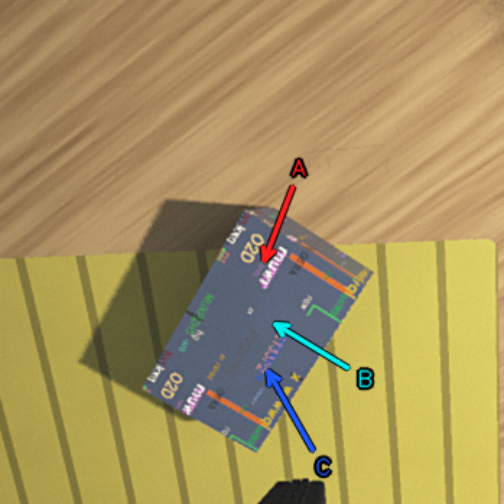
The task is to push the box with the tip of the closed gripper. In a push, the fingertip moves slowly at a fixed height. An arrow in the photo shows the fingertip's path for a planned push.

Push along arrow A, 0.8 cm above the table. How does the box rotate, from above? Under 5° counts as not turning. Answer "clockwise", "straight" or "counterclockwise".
counterclockwise
